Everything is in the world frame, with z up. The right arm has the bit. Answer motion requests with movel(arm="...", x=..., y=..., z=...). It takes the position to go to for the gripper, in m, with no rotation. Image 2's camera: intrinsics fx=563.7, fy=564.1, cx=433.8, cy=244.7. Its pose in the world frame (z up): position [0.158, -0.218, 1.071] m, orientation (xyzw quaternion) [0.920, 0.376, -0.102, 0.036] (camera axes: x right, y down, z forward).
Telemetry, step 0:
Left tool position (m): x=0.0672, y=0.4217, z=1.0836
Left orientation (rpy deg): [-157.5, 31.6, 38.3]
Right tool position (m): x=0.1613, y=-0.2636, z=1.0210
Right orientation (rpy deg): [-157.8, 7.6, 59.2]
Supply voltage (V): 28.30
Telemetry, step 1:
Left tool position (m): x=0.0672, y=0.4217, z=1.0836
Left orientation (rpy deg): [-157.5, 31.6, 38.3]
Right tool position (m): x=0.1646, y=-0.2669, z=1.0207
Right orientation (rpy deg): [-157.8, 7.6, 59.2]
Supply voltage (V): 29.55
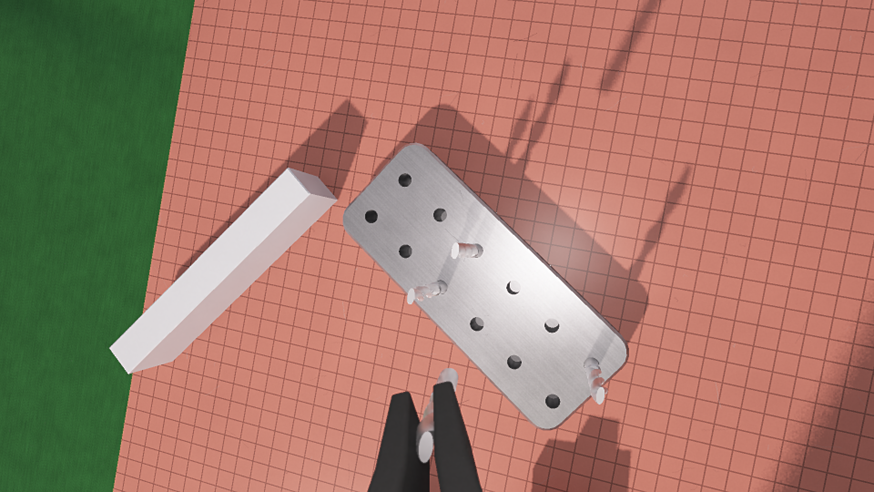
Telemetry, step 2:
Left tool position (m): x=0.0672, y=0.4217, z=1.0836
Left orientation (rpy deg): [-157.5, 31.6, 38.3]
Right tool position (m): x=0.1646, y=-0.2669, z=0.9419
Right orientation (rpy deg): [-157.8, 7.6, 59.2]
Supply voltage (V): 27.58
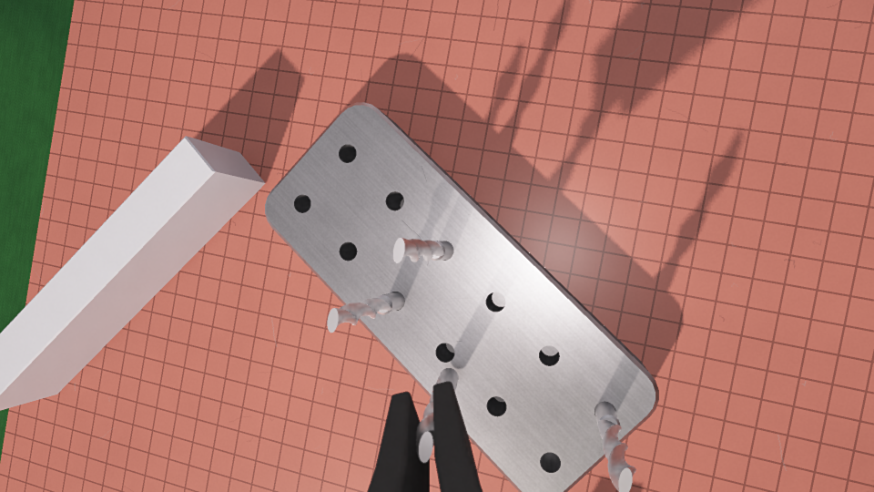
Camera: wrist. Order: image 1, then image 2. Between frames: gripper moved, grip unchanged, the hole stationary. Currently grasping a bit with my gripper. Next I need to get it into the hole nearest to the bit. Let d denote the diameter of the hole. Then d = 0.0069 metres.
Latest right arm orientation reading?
[-157.8, 7.6, 59.2]
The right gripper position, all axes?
x=0.1646, y=-0.2669, z=0.9419
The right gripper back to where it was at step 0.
movel(arm="right", x=0.1613, y=-0.2636, z=1.0210)
